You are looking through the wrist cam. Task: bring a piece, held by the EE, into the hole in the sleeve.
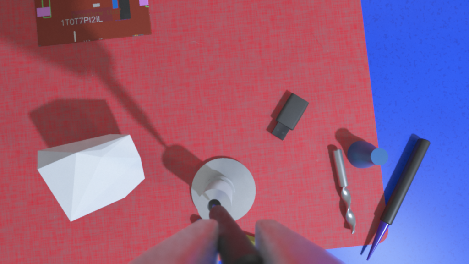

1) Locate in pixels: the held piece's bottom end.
(213, 205)

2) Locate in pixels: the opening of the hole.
(214, 206)

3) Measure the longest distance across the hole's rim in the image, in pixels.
14 px

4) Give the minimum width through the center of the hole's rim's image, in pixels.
14 px

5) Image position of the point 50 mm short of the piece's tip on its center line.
(220, 219)

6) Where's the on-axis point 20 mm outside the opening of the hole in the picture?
(211, 215)

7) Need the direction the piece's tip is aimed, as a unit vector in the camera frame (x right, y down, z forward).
[-0.16, 0.16, 0.97]

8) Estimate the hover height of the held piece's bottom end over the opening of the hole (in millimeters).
4.8 mm

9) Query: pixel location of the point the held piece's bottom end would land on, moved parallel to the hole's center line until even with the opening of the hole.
(214, 203)

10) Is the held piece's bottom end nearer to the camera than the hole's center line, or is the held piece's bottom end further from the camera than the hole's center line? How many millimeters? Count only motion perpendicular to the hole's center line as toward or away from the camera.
Nearer, 1.7 mm

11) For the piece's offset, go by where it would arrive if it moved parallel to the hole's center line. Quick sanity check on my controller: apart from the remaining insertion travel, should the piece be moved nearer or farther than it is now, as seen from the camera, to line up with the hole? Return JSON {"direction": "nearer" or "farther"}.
{"direction": "farther"}

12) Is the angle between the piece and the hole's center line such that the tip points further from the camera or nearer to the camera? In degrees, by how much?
Further, 10.2 degrees

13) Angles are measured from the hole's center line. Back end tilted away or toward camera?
toward

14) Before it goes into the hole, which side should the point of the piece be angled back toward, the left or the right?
It should be angled back toward the right.

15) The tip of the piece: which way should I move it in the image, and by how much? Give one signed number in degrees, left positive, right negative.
-6.0°
